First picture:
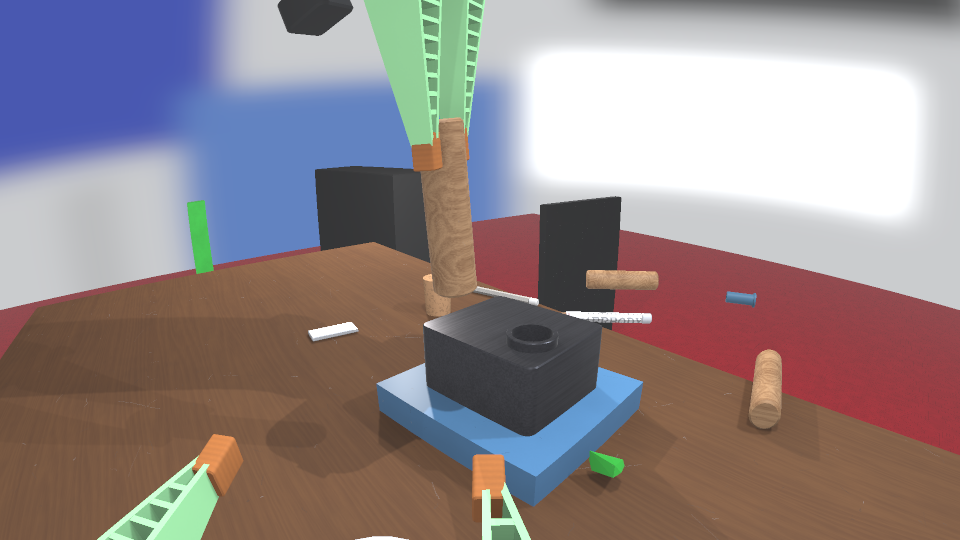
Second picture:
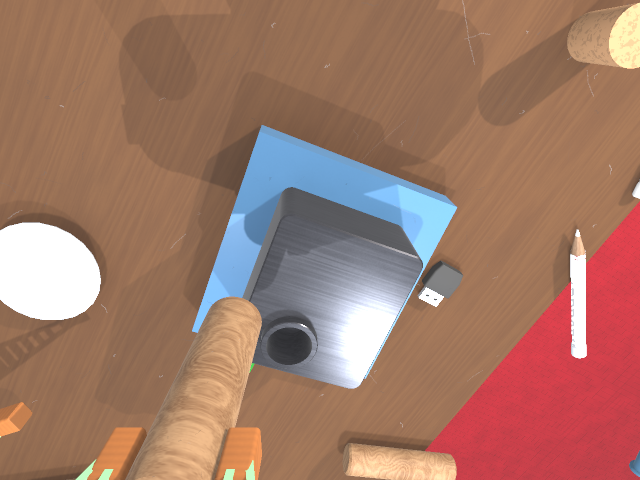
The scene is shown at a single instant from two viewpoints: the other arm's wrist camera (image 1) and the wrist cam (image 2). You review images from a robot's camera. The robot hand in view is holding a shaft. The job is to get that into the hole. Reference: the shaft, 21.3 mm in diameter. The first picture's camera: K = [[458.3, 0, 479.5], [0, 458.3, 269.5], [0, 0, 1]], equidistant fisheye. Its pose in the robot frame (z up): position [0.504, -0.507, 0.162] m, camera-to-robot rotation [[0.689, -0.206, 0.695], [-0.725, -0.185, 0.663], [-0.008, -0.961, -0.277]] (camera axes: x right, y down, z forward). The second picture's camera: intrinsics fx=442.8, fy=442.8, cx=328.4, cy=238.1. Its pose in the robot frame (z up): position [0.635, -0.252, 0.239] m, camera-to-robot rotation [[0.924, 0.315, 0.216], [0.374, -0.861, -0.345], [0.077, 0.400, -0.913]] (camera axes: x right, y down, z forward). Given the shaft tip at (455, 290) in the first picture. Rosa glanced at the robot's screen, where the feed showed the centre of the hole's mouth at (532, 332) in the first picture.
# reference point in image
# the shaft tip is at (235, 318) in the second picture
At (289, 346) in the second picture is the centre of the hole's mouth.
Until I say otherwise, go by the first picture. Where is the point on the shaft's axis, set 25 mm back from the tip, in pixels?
(450, 241)
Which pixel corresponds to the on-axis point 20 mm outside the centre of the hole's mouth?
(533, 296)
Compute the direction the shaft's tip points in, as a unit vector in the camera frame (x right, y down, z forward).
[0.07, 0.94, 0.33]
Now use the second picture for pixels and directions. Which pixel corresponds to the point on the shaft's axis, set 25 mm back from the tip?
(220, 357)
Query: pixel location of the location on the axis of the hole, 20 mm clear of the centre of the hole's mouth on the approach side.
(288, 375)
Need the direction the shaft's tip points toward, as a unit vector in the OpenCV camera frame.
[0.00, -0.36, 0.93]
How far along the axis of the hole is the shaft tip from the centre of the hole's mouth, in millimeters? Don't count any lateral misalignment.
25.6 mm
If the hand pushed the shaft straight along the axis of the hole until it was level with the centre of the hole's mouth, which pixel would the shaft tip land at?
(241, 286)
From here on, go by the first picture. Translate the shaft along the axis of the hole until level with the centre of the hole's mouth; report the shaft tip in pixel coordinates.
(456, 338)
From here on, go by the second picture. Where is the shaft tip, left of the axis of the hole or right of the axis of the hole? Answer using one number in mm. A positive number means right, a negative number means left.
-24.1
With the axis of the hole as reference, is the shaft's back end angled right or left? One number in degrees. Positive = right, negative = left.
-5
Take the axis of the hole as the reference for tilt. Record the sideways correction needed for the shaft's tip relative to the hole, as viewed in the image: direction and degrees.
Left, 5°
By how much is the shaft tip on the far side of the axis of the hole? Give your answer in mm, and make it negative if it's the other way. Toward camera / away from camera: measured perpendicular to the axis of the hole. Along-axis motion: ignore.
-31.1
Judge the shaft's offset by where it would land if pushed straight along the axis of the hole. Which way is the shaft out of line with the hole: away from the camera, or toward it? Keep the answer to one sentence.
It is out of line toward the camera.
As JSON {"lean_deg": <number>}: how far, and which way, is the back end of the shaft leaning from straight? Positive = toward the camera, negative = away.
{"lean_deg": 2}
